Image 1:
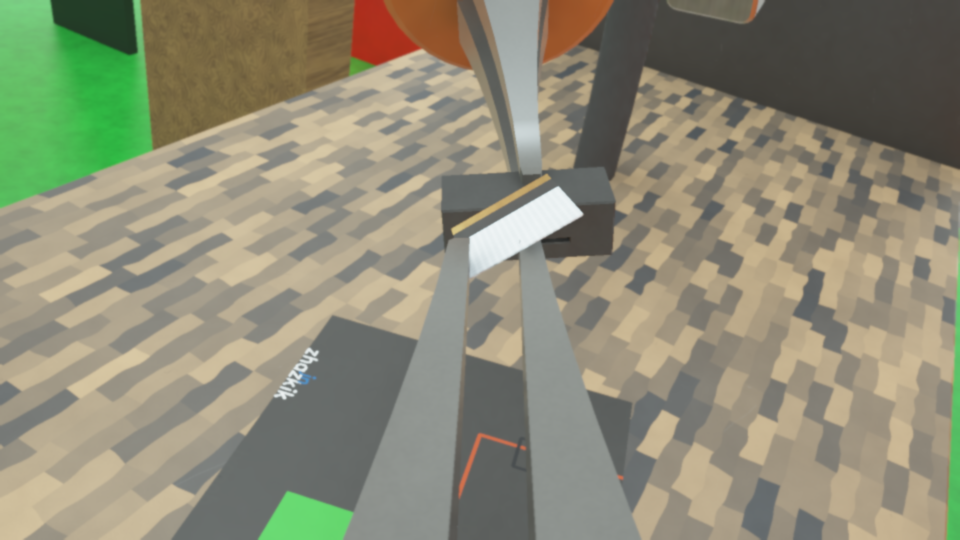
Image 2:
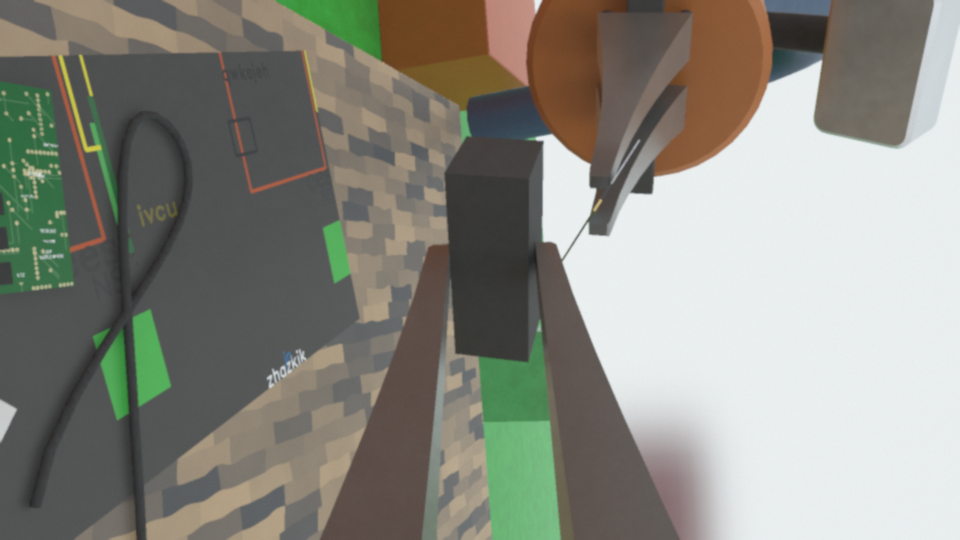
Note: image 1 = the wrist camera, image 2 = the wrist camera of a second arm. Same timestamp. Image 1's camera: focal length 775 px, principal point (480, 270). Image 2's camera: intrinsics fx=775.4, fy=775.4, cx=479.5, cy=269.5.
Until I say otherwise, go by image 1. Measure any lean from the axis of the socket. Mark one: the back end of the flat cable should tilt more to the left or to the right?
left
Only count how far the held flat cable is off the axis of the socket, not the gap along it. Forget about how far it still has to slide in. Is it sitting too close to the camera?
Yes
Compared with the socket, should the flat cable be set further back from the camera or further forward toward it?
Further back
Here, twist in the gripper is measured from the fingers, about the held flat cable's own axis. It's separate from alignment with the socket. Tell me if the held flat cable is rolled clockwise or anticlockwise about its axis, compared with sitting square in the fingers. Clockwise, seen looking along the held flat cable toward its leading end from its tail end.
anticlockwise
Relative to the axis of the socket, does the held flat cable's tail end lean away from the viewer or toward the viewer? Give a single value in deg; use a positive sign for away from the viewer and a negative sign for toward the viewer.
-13
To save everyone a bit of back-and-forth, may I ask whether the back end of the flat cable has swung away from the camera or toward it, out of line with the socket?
Toward
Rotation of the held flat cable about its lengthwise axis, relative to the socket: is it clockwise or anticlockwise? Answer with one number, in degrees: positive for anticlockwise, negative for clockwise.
+25
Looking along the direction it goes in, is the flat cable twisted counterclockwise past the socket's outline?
Yes.
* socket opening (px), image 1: (517, 243)
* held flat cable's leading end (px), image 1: (499, 202)
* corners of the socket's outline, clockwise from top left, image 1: (464, 243), (569, 238), (569, 242), (465, 247)
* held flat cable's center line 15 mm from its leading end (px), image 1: (511, 224)
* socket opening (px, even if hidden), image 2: (495, 240)
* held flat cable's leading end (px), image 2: (569, 248)
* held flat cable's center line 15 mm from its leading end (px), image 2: (595, 208)
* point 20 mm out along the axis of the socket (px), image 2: (514, 193)
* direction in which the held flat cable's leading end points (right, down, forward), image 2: [-0.44, 0.58, -0.68]
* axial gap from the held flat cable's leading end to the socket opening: 6 mm
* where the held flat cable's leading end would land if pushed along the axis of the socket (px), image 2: (566, 263)
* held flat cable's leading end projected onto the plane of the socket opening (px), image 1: (498, 189)
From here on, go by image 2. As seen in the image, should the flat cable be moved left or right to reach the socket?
Left
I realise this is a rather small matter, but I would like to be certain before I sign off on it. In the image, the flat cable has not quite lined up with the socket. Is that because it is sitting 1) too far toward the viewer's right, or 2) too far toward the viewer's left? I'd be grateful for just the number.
1
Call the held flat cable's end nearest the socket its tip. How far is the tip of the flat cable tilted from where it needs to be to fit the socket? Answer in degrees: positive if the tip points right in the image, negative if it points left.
-12°
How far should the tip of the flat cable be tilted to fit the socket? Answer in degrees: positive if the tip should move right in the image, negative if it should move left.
+12°
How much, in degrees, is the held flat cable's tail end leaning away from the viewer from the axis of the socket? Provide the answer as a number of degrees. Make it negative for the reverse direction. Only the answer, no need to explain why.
-10
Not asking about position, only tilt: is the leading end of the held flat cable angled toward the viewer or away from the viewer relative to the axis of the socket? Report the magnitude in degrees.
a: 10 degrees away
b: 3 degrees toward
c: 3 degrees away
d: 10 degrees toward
a
